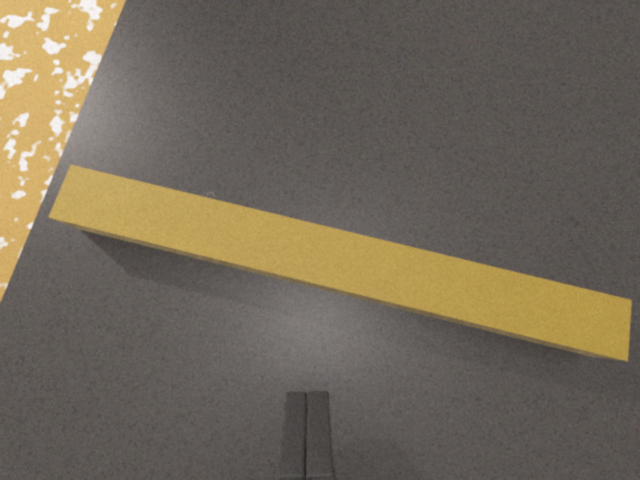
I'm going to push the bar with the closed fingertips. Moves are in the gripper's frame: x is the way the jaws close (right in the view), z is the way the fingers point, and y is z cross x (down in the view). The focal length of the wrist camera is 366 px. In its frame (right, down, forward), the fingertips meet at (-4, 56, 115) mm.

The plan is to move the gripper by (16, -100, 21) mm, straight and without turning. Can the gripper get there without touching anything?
Yes.

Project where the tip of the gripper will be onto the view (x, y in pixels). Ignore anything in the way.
(355, 84)
